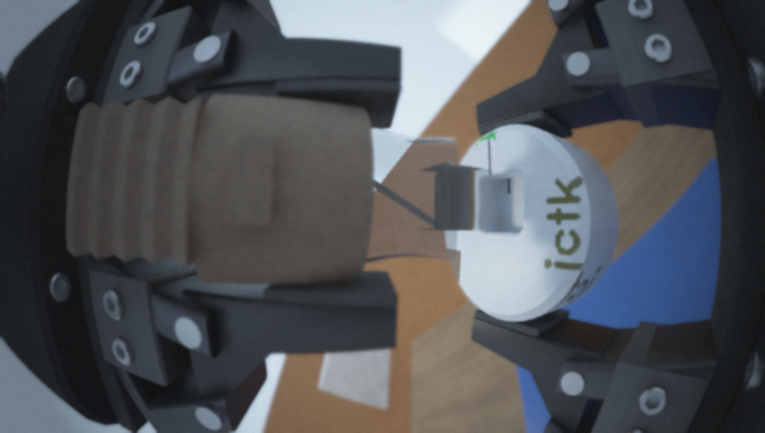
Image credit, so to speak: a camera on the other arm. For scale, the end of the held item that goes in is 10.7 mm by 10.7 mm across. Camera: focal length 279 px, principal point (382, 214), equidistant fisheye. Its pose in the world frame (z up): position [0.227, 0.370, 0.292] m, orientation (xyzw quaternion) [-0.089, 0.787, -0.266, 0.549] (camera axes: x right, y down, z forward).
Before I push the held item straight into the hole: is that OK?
Yes. It's lined up and straight, so push it straight in.
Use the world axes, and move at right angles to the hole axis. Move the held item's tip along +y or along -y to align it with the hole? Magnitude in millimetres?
0 mm
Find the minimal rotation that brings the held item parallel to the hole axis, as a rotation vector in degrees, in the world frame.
[0, 0, 0]
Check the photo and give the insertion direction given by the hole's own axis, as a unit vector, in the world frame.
[0.00, -0.50, -0.87]
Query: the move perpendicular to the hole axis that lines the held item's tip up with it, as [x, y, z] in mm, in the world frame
[0.0, 0.0, 0.0]
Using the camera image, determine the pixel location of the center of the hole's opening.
(499, 203)
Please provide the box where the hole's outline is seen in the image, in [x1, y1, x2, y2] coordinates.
[479, 169, 521, 234]
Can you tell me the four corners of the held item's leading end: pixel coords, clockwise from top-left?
(455, 176), (490, 169), (490, 229), (454, 227)
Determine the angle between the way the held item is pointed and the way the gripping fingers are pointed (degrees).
19°
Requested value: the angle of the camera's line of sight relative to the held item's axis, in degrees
49°
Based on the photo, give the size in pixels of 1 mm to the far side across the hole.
3.5
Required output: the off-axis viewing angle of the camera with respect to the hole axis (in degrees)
44°
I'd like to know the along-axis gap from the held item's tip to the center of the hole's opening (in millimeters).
8 mm
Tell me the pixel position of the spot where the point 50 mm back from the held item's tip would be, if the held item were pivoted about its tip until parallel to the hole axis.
(166, 185)
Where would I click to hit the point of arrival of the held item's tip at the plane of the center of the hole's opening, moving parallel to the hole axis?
(499, 203)
